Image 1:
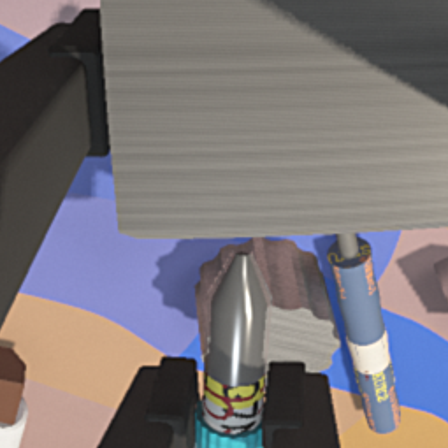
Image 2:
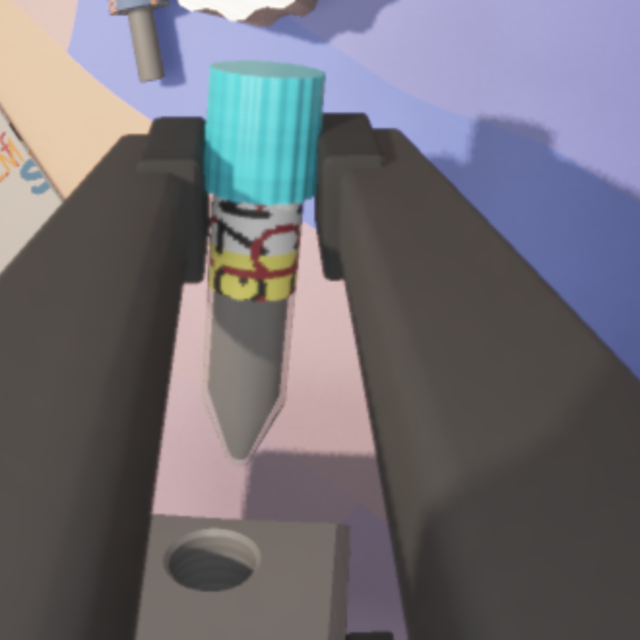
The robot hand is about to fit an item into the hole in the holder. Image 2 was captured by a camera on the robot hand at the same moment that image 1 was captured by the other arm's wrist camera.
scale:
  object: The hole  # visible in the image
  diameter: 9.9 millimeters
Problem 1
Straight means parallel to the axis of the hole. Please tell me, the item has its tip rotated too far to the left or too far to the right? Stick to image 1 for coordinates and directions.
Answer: Too far to the right.

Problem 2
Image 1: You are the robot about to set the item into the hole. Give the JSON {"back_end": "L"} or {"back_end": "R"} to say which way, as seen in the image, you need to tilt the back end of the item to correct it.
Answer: {"back_end": "R"}

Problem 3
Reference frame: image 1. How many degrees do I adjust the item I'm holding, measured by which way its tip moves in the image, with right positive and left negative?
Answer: -5°

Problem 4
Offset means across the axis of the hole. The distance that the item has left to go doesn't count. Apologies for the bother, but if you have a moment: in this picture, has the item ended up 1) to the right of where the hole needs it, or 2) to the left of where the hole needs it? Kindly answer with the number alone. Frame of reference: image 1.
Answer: 2

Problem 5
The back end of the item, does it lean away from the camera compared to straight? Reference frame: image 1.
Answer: Yes

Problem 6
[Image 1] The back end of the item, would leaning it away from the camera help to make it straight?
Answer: No

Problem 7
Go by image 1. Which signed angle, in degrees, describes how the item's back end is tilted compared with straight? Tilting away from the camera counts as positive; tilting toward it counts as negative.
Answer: +5°
